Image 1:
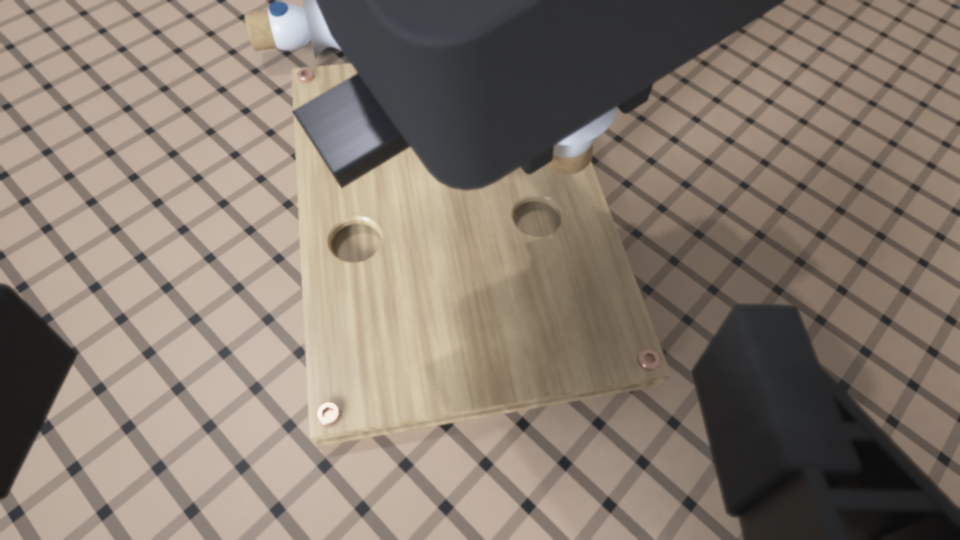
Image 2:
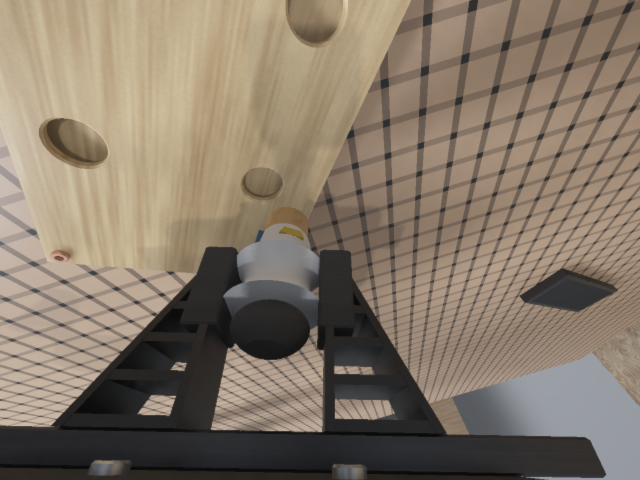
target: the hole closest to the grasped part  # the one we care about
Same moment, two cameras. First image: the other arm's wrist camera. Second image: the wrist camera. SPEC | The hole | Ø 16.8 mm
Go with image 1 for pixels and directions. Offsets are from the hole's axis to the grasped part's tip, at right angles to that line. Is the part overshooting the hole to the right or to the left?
right

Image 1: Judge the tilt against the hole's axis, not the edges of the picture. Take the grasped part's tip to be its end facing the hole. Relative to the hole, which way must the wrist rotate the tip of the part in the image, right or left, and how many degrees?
Left, 10 degrees

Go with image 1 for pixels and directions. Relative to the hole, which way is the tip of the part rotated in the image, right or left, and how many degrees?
Right, 10 degrees

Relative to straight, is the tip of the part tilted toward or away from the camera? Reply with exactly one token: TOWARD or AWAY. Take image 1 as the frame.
AWAY

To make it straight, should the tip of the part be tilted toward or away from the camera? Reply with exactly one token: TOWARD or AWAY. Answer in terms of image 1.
TOWARD

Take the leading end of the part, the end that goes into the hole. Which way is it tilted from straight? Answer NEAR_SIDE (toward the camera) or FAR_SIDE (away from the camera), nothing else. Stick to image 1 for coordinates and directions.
FAR_SIDE

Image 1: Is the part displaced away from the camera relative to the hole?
Yes

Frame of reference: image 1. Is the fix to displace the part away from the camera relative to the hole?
No

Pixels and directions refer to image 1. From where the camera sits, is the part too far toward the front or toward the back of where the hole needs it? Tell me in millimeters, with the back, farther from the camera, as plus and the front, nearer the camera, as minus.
+6 mm
